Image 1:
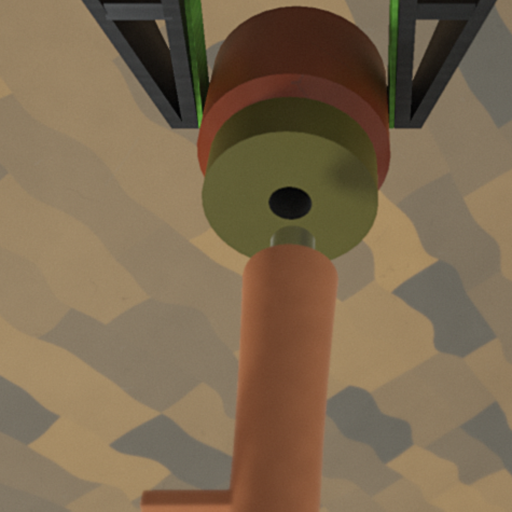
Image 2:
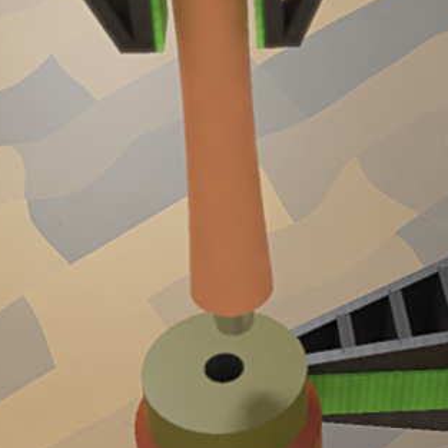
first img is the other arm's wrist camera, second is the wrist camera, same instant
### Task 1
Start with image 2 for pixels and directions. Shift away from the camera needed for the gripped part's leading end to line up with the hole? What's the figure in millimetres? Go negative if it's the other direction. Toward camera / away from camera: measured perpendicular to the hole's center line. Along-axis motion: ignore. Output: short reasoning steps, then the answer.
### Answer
Image 2: tip at [234, 321], hole at [224, 367]
Image 1: tip at [293, 241], hole at [290, 203]
Let g be the gap along the axis, d the offset away from image 2's camera, and s the offset to the right in image 2
s ≈ 1.5 mm
In image 2 it looks 4.5 mm out along the axis: 0.69 g + 0.72 d - 0.01 s = 4.5
In image 1 it looks 0.6 mm across the axis (right is positive): -0.99 d - 0.11 s = 0.6
Solving: g = 7.3 mm, d = -0.8 mm
Answer: +0.8
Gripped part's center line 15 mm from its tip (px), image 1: [284, 367]
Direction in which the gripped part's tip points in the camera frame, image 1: [0.00, -0.63, 0.77]
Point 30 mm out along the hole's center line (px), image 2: [204, 141]
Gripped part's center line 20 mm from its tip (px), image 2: [222, 168]
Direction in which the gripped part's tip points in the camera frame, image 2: [0.03, 0.84, 0.54]
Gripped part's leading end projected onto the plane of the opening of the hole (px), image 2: [238, 371]
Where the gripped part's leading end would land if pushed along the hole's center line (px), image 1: [296, 192]

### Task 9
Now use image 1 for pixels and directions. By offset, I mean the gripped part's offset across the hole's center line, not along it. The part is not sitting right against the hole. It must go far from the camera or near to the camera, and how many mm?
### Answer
Far from the camera, by 1.5 mm.
